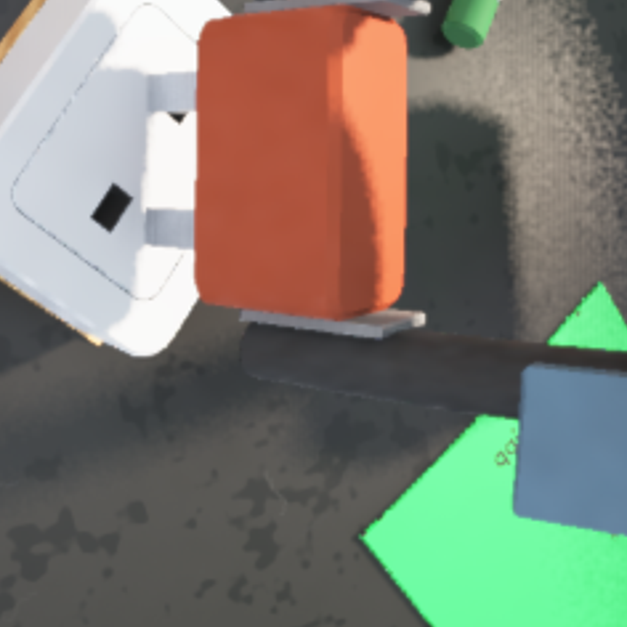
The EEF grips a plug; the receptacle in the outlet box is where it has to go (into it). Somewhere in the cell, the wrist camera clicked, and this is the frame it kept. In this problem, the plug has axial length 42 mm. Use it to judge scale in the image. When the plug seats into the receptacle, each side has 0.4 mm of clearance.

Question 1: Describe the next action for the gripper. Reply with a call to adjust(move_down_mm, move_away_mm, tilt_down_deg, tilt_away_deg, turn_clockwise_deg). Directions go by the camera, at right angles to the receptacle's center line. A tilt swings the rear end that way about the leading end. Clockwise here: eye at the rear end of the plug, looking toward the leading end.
adjust(-0.9, -0.3, 5, -16, 34)
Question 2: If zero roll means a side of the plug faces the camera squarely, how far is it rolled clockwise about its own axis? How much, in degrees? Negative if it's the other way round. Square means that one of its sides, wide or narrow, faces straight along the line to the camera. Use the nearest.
0
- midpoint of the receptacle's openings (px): [147, 153]
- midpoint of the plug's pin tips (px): [152, 159]
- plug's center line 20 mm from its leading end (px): [249, 161]
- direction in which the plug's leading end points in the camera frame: [-0.75, 0.00, 0.66]
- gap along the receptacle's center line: 1.4 mm
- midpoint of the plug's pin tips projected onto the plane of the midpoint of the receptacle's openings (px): [148, 159]
